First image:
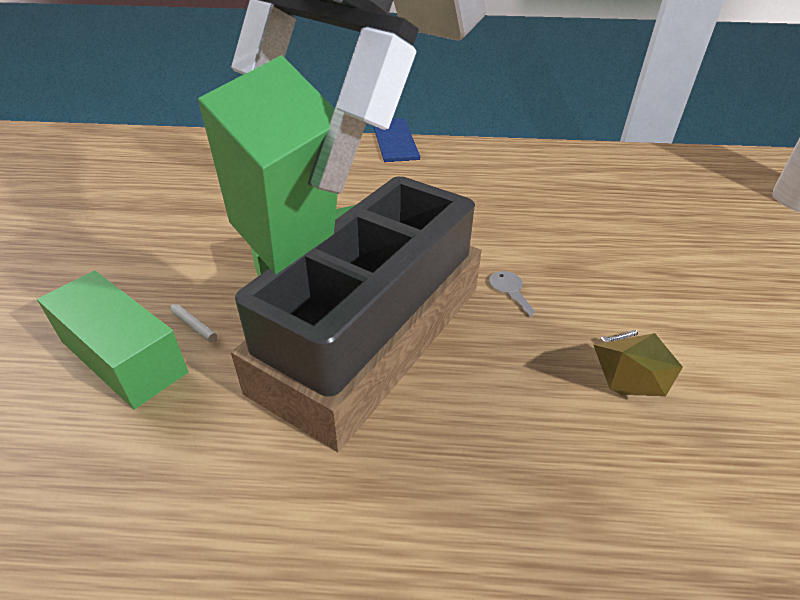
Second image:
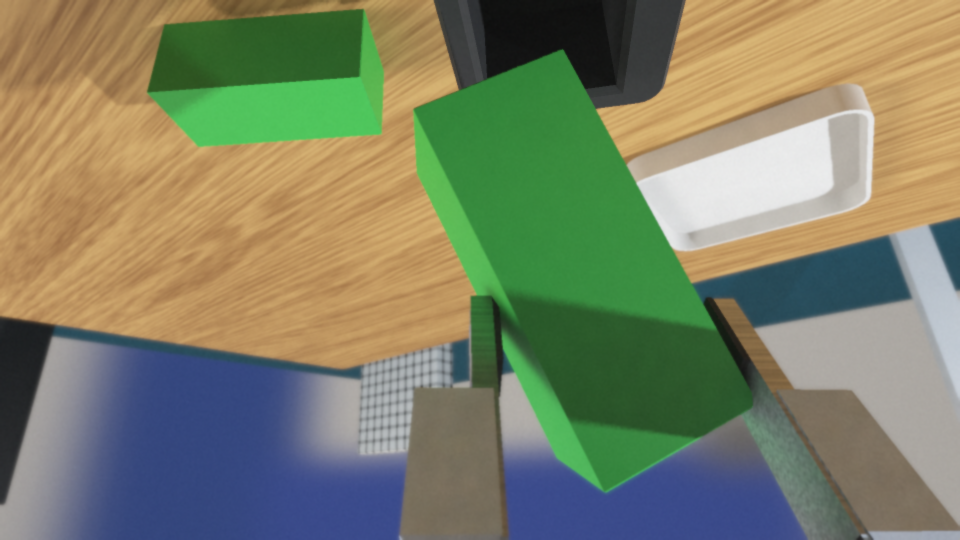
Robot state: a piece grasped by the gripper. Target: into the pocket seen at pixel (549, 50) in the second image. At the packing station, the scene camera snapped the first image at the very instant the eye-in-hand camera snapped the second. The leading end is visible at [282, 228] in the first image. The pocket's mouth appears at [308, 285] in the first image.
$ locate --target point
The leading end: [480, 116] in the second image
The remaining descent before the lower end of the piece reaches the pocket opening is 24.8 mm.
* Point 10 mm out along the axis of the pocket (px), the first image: [306, 270]
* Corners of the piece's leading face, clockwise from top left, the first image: [230, 222], [288, 186], [332, 234], [275, 274]
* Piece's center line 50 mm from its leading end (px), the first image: [277, 171]
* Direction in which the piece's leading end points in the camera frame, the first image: [-0.16, 0.37, 0.91]
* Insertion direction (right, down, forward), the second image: [-0.04, -0.93, 0.38]
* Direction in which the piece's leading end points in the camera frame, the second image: [-0.44, -0.89, 0.12]
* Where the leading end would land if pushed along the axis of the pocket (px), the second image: [477, 44]
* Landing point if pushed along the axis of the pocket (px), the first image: [288, 266]

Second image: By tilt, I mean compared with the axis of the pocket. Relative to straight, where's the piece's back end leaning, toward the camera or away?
It's leaning away from the camera.

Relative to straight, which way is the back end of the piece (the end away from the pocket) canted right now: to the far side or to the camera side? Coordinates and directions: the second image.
Far side

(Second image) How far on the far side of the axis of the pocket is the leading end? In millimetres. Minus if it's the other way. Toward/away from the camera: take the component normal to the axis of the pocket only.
-5.6

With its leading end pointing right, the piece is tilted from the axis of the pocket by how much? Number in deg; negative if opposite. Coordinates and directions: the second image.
-22

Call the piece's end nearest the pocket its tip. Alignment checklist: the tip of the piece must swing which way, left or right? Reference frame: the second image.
right

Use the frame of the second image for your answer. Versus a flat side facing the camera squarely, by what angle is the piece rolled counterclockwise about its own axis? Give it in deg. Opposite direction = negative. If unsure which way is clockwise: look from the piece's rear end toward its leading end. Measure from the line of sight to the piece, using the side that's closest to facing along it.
-18

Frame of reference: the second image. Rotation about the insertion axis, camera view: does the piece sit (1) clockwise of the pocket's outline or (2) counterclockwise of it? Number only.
1

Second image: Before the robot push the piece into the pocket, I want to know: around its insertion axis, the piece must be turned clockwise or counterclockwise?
Counterclockwise

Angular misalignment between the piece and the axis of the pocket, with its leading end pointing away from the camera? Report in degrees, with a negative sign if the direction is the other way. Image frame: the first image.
27

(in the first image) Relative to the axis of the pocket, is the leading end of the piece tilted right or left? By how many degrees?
Left, 3 degrees
